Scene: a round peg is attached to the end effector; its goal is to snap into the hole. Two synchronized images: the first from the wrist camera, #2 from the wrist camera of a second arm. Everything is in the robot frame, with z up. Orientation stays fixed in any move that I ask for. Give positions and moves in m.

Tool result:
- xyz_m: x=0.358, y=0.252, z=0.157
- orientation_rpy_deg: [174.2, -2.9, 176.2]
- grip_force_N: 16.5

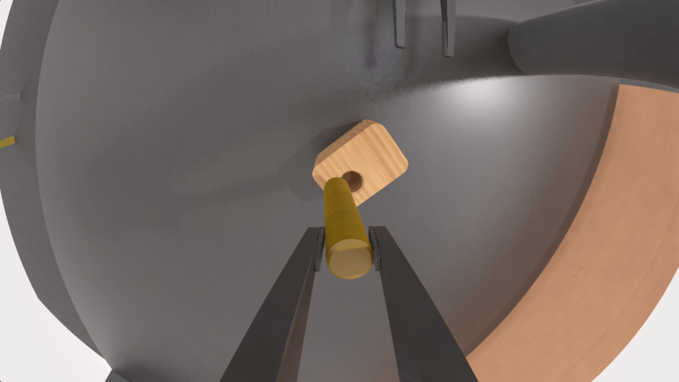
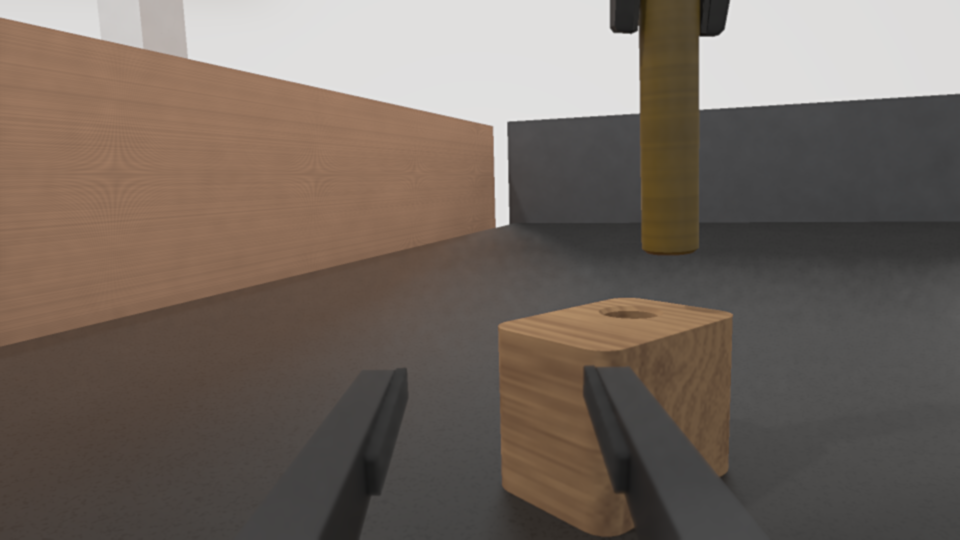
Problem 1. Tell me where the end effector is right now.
x=0.358, y=0.252, z=0.157
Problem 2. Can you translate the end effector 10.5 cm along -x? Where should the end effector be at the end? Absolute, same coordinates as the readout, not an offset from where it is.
x=0.253, y=0.252, z=0.157
